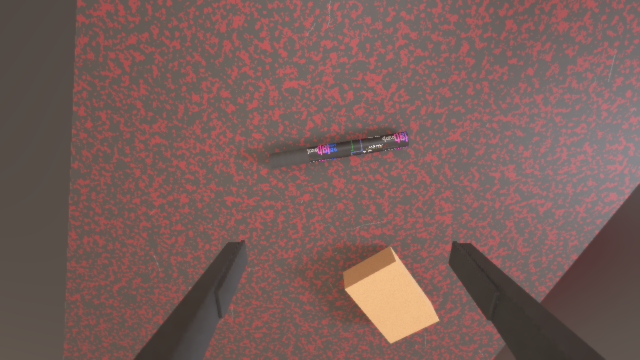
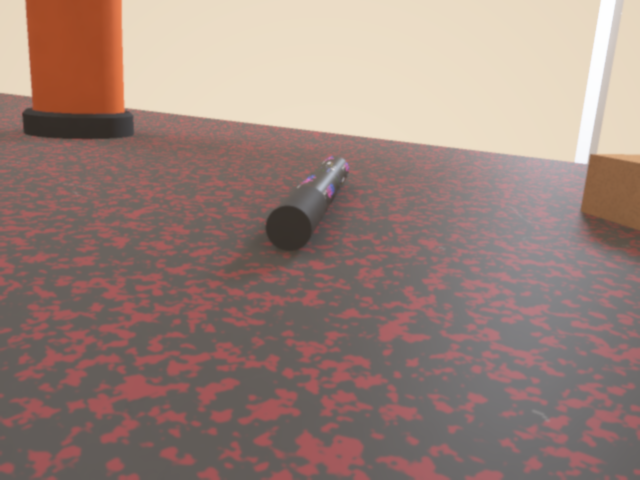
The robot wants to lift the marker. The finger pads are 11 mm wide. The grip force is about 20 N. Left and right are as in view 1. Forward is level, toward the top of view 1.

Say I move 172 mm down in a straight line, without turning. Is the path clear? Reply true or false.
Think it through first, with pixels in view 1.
Path of the gripper's tip: [347, 251] to [333, 151]
Height above the table: 183 mm to 11 mm
After 167 mm, a finger hits the marker at [375, 147].
Answer: false
